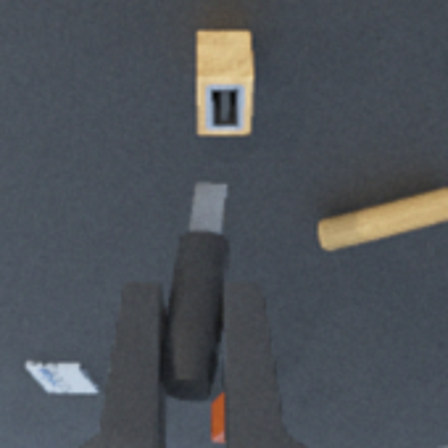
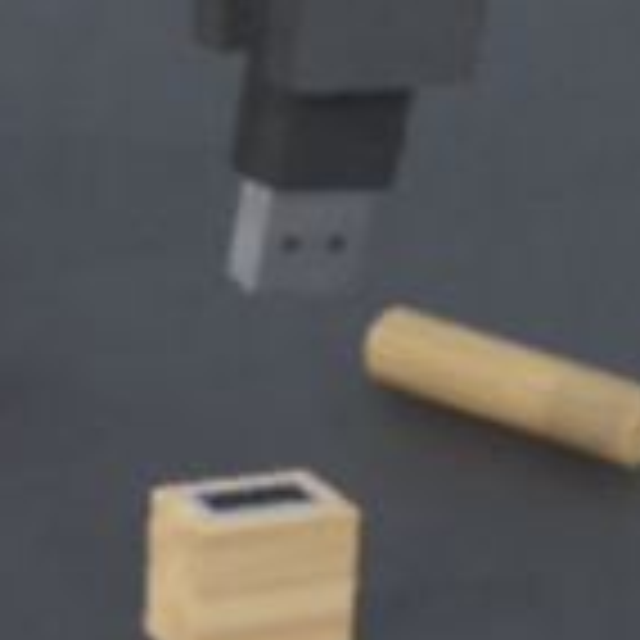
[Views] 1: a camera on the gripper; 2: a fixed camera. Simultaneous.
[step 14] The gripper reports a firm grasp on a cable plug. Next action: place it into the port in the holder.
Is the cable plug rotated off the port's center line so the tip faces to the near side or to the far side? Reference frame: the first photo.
Near side
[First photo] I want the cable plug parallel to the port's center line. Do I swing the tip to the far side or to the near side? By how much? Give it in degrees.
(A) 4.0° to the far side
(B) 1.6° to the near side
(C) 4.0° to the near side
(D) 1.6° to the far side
A
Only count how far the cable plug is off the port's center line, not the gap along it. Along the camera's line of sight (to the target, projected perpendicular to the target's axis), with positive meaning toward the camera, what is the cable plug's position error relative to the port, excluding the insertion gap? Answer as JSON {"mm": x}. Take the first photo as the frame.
{"mm": -0.9}
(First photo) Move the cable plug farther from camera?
No
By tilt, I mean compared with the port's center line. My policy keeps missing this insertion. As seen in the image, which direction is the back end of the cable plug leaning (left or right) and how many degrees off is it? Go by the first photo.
Left, 6.9 degrees
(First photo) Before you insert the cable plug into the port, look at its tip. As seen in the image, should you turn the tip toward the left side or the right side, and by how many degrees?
The left side, 6.9 degrees
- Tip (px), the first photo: x=211, y=199
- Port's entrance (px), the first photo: x=225, y=108
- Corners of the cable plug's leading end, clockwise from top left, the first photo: x=196, y=181, x=226, y=183, x=225, y=215, x=198, y=212
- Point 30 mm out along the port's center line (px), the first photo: x=229, y=236
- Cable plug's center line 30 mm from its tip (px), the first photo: x=190, y=360
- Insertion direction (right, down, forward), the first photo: [-0.02, -0.66, 0.75]
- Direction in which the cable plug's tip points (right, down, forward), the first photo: [0.10, -0.71, 0.70]
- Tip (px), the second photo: x=291, y=284
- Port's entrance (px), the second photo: x=255, y=498
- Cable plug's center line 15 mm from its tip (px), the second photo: x=321, y=127
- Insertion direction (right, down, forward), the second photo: [-0.06, 0.96, 0.29]
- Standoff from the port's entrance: 21.4 mm
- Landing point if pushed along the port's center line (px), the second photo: x=278, y=507
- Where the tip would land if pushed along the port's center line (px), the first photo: x=210, y=111
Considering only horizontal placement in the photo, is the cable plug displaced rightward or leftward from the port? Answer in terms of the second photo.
It's displaced rightward.
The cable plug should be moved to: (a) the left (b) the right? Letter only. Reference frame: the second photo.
a
